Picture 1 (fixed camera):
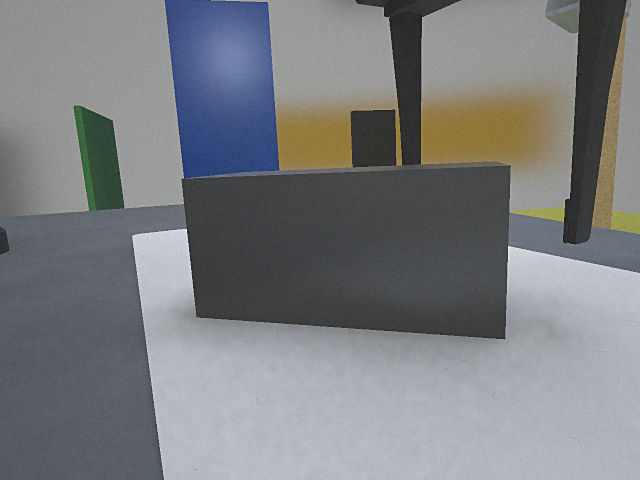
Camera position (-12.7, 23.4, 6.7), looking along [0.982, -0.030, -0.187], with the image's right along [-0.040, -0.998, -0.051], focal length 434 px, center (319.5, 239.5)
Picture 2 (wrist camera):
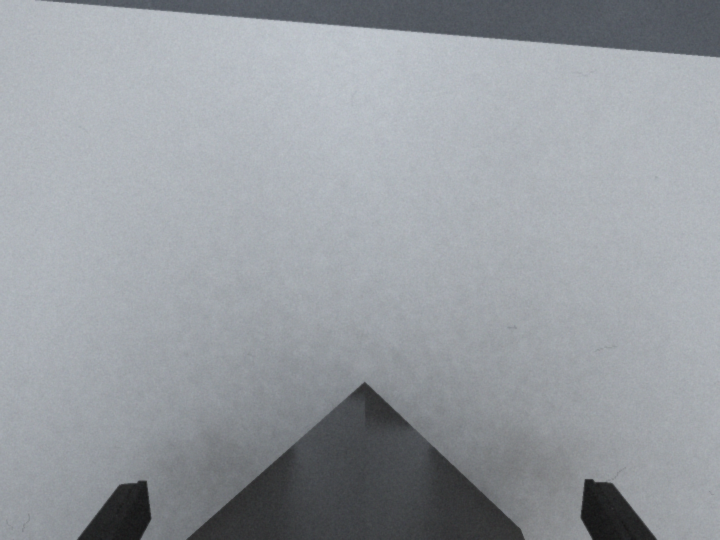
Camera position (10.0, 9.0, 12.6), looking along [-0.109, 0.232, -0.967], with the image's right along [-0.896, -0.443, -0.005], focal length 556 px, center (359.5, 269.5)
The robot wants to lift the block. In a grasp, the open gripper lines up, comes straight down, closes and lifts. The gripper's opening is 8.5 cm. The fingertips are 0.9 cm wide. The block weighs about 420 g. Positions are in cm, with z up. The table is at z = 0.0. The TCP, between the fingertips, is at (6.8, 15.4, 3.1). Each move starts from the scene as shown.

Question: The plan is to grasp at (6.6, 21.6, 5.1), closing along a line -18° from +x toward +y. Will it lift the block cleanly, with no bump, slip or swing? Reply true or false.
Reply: true

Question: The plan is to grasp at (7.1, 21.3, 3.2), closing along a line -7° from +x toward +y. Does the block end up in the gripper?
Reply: Yes
